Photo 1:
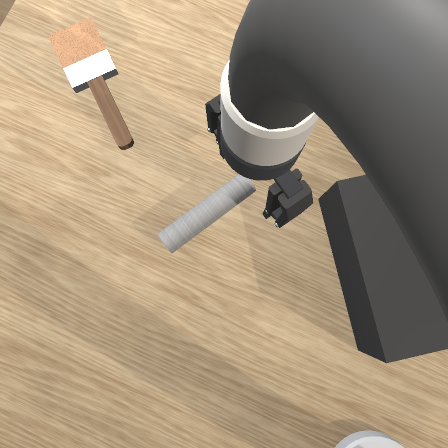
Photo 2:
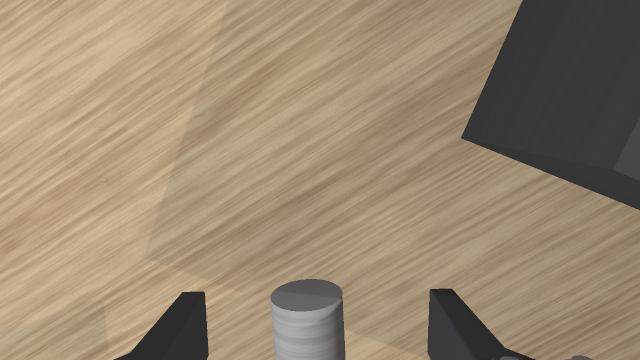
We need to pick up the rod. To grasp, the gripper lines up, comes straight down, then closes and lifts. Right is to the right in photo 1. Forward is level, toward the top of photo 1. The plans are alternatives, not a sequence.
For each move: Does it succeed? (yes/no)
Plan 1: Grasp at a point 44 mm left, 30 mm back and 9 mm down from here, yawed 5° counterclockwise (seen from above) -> no
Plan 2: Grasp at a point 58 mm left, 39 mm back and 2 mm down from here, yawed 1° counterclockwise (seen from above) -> no
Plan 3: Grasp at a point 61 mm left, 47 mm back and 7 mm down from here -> no
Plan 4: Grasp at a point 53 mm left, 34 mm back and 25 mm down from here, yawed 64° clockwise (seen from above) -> no
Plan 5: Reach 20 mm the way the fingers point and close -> yes
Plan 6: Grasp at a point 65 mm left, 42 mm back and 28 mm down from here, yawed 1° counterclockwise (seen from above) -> yes
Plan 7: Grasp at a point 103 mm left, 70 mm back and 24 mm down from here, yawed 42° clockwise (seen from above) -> no
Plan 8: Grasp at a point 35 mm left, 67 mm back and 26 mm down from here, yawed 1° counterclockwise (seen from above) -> no
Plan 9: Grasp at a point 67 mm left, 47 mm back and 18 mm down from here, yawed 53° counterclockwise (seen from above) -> yes
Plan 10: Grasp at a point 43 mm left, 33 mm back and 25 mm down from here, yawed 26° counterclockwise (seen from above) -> yes
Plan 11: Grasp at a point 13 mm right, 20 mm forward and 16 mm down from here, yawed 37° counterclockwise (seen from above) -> no
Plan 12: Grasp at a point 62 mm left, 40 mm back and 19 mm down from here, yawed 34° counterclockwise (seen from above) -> yes
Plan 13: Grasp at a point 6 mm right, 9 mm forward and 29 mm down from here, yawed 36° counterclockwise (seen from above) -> no
